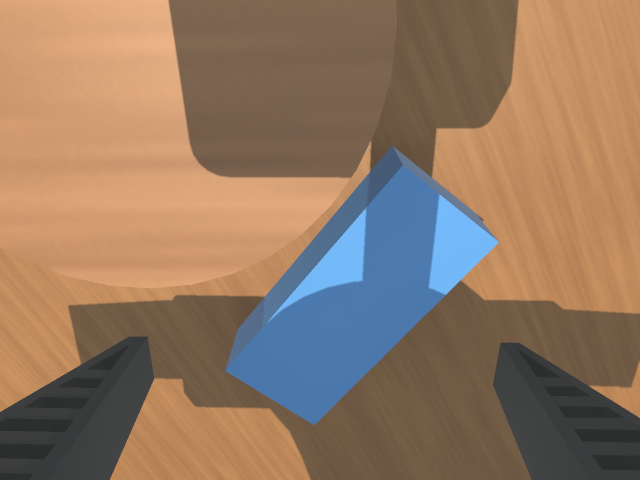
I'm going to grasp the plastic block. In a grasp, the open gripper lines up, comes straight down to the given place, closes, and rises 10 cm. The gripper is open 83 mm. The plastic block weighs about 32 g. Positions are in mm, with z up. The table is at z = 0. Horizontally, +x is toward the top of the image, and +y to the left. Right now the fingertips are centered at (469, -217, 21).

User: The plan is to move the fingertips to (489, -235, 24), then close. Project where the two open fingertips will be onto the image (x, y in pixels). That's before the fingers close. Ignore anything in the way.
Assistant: (216, 288) and (596, 293)

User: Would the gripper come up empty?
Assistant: Yes.

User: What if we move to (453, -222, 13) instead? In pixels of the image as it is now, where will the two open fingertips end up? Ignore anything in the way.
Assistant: (187, 388) and (496, 393)
